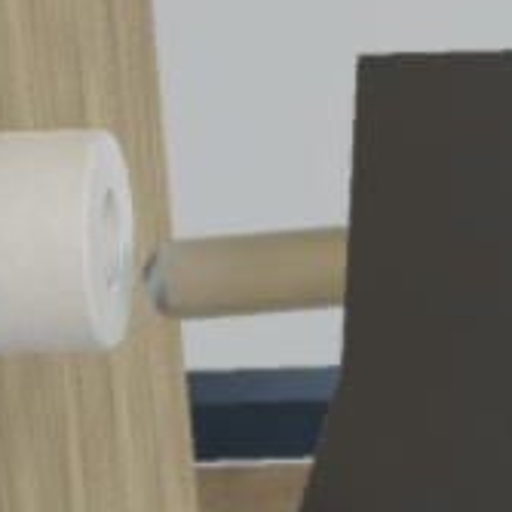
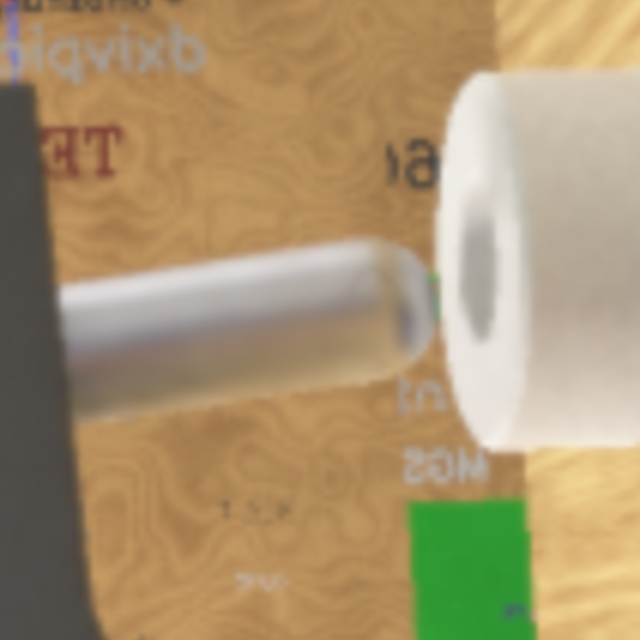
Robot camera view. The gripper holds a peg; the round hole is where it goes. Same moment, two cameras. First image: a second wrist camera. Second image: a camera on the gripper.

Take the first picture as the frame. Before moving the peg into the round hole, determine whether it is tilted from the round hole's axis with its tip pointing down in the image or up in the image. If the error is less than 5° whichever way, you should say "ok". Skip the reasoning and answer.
ok

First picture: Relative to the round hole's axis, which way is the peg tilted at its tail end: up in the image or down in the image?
up

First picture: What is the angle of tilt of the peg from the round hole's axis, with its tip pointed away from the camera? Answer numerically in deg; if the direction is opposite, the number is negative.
8.2

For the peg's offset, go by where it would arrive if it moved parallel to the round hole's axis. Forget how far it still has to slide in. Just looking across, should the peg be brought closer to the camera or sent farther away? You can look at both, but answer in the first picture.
farther away

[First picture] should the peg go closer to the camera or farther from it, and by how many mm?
farther from the camera, 1 mm

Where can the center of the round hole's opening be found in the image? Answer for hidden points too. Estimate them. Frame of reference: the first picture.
(112, 239)

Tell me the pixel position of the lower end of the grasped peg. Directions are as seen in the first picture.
(144, 283)

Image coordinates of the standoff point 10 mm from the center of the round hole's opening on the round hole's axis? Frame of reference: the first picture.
(235, 235)

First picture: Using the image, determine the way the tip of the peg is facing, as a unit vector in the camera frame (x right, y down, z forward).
[-0.99, 0.09, 0.11]

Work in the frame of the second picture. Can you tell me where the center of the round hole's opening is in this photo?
(476, 260)

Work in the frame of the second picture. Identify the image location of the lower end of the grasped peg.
(435, 298)

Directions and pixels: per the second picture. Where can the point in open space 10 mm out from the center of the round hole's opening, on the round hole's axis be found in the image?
(267, 266)

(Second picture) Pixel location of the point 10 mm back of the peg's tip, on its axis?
(222, 331)

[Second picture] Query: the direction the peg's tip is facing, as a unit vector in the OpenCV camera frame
[0.99, -0.16, -0.06]

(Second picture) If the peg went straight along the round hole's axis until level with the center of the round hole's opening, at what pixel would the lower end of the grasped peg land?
(494, 296)

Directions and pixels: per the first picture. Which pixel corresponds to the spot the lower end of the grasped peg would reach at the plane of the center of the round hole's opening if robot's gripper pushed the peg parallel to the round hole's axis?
(110, 284)

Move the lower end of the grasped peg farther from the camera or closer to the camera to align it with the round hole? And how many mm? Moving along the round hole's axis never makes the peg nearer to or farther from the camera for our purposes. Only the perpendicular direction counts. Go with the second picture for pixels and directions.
3 mm farther

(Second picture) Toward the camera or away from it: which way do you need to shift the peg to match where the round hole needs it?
Away

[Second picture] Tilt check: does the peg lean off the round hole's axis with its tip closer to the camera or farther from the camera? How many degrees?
4.8° closer

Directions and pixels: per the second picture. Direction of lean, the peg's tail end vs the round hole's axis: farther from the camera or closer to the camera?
farther
